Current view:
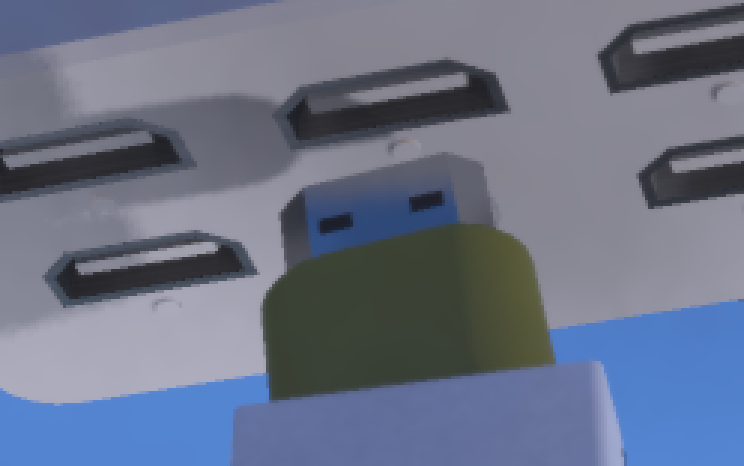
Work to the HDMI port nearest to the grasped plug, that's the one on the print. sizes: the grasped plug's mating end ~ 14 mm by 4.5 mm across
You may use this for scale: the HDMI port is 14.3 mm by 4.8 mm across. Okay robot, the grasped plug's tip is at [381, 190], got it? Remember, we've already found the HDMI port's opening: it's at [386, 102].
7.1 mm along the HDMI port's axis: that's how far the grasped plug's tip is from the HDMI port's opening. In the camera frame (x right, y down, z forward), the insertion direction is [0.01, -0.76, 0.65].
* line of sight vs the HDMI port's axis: 50°
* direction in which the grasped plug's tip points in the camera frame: [-0.12, -0.67, 0.73]
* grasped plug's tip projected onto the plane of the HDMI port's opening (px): [382, 108]
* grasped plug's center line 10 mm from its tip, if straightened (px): [379, 312]

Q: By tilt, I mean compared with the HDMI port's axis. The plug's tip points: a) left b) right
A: a

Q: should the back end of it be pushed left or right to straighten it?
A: left

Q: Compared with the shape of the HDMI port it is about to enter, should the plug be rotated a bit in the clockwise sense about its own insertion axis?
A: No

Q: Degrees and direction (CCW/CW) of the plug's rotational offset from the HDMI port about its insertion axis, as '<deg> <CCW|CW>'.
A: 4 CW

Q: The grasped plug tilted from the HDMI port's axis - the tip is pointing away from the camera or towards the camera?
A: away

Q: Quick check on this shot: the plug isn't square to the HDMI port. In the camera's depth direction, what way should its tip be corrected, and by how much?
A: Toward the camera, 7°

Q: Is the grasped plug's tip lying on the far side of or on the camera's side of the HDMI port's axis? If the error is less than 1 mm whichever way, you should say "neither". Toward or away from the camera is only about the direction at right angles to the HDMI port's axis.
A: neither

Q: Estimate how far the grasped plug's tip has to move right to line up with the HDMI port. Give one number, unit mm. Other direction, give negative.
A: 0

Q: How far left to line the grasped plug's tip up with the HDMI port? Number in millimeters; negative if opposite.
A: 0
